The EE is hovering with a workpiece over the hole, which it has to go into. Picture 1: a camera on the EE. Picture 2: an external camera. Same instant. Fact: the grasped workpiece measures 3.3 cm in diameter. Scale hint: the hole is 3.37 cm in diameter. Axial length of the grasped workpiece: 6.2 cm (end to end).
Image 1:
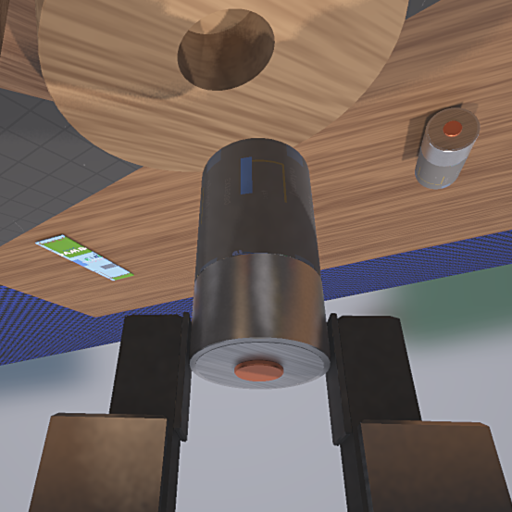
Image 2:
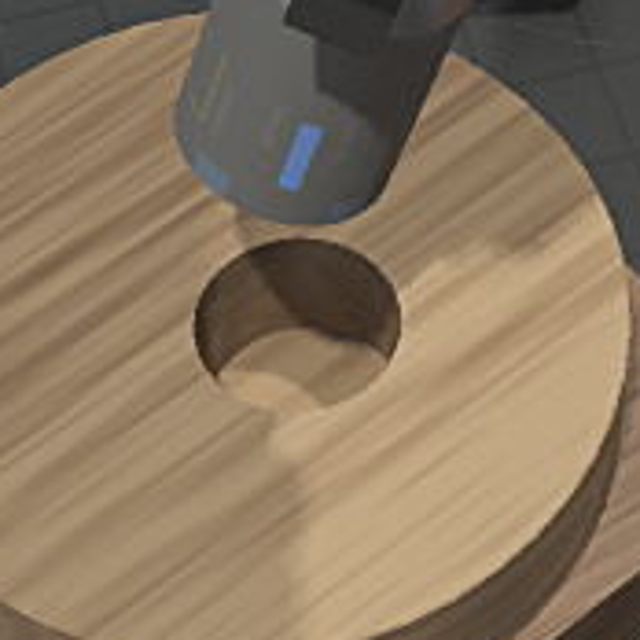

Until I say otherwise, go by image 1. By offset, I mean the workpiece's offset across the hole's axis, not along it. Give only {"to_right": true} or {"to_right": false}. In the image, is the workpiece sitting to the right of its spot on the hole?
{"to_right": true}
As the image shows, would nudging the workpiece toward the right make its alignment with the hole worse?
Yes
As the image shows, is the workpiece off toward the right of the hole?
Yes
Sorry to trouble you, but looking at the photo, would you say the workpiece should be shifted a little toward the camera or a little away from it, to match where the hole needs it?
away
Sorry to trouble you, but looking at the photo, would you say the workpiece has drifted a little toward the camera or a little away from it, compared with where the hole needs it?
toward
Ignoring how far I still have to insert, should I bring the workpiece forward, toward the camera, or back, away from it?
I should bring it back.
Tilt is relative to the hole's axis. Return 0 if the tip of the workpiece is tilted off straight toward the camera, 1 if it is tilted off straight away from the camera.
1
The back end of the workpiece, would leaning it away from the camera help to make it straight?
Yes
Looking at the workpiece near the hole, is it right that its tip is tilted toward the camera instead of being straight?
No
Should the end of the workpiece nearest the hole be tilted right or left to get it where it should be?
left
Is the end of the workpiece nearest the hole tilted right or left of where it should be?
right
